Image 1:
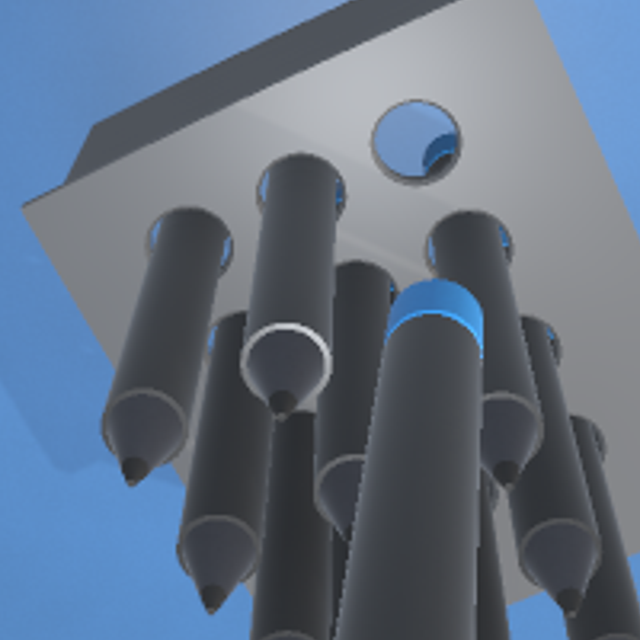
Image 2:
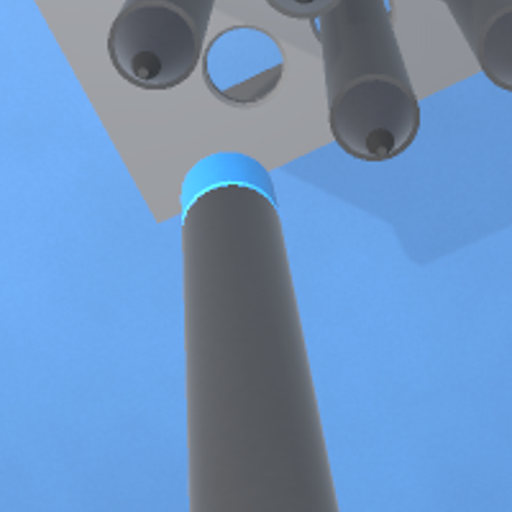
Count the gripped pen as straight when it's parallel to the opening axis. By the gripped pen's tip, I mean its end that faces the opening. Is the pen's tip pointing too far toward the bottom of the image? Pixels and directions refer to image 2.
No
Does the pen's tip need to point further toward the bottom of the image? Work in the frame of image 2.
Yes
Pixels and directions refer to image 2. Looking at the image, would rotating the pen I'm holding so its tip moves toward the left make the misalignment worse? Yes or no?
Yes
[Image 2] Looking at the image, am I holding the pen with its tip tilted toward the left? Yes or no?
Yes
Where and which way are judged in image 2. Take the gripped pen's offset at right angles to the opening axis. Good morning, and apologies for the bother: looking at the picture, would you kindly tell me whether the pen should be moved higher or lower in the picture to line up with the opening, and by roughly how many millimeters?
Lower, by 0.6 mm
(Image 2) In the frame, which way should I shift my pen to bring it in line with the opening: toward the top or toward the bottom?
bottom
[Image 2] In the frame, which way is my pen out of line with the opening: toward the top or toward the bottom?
top
